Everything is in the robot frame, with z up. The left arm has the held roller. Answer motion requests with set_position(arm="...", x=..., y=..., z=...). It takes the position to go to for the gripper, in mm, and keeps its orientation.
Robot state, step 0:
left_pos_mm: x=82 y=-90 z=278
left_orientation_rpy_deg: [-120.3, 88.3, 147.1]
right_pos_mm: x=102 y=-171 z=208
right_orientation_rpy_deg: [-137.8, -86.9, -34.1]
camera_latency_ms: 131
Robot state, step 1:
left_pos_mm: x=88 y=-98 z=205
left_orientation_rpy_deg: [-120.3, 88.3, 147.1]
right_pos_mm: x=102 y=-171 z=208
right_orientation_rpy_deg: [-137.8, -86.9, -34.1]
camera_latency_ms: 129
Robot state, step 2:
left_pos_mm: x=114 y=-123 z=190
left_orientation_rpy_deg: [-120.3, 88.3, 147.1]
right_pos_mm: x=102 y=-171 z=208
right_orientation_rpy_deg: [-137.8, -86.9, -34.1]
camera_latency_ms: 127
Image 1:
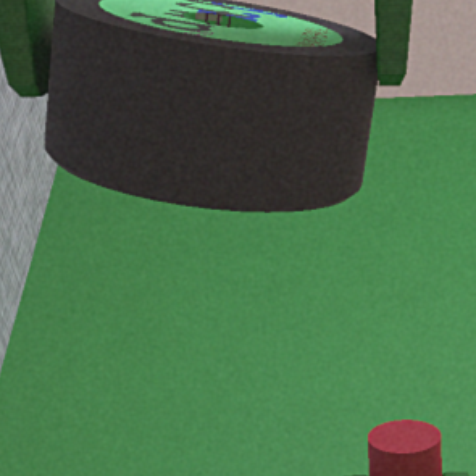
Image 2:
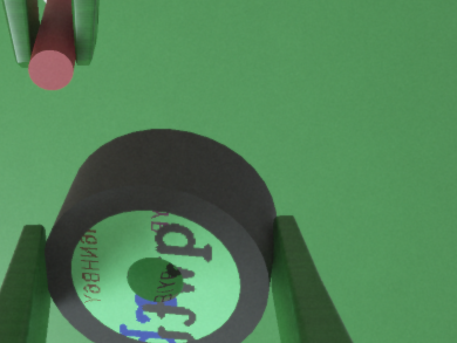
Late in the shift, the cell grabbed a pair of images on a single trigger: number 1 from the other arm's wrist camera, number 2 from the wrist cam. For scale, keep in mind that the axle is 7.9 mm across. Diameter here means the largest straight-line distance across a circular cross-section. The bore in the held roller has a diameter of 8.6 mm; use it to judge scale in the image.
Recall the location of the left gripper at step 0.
x=82 y=-90 z=278
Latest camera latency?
127 ms
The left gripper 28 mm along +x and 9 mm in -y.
set_position(arm="left", x=142, y=-132, z=190)
